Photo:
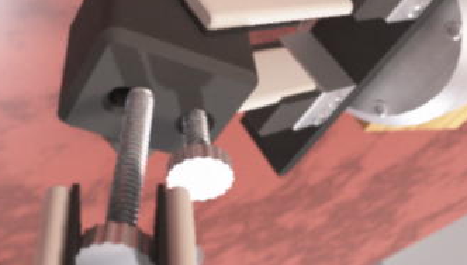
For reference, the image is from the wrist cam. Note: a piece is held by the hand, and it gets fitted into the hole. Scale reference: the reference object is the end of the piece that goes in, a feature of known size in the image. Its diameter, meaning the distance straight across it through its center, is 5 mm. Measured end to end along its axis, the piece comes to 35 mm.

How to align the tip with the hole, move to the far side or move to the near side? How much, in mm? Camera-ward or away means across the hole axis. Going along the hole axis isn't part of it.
2 mm to the far side
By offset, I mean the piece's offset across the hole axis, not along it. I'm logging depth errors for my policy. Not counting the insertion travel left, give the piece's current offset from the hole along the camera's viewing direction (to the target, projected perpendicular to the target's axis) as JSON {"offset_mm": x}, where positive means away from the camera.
{"offset_mm": -2}
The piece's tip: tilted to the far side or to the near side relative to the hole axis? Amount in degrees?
5° to the far side
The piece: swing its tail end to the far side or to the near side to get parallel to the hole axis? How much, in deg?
5° to the far side
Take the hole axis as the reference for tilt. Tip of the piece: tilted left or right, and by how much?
Right by 6°
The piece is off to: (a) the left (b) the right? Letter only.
b
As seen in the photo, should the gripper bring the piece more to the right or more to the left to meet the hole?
It should bring it more to the left.
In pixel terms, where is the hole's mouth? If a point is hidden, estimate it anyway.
x=122, y=101
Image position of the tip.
x=140, y=96
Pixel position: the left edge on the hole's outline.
x=107, y=101
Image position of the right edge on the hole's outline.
x=136, y=101
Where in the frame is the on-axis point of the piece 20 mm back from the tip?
x=127, y=182
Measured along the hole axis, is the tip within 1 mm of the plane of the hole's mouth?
yes
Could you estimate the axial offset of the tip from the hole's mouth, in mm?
0
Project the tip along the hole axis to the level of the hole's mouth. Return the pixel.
x=140, y=94
